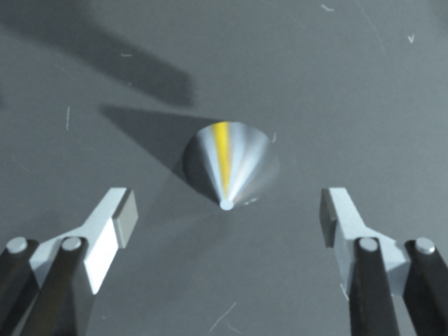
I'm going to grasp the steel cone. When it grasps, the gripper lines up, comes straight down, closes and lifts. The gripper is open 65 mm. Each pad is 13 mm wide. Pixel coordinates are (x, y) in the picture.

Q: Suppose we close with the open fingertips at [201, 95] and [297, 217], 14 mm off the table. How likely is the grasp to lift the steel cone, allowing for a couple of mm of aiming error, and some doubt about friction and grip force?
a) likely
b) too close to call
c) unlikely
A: c
